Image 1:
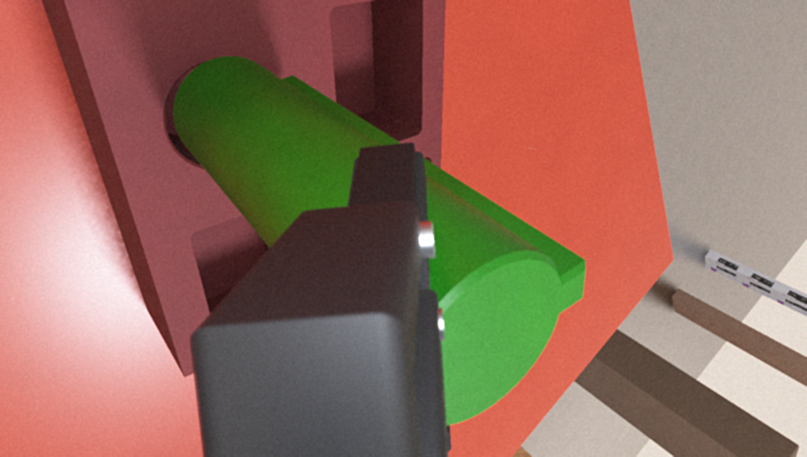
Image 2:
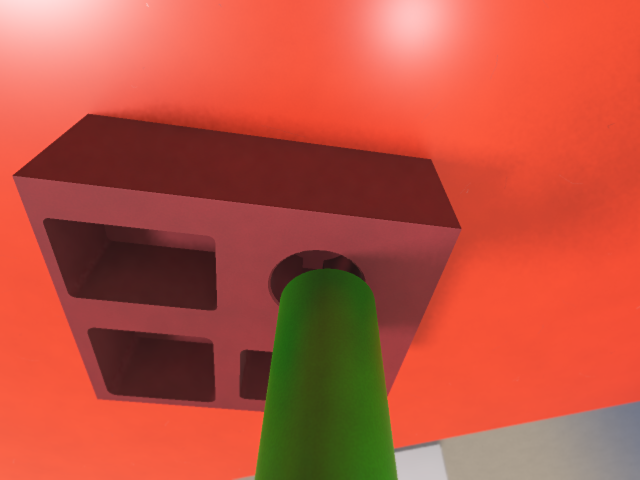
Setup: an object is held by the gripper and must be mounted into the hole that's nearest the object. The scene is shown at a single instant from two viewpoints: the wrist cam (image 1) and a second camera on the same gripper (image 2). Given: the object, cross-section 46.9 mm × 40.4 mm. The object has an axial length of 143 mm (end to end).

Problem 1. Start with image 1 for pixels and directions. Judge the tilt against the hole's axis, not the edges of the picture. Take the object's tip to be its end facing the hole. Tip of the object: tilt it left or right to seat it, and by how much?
Left by 2.8°
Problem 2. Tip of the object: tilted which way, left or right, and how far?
2.8° to the right
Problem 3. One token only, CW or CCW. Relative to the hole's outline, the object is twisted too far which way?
CCW
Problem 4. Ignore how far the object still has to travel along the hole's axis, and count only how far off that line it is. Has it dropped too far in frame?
No
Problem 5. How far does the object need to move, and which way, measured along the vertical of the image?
4.8 mm toward the bottom
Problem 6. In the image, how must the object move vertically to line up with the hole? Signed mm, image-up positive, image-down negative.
-4.8 mm
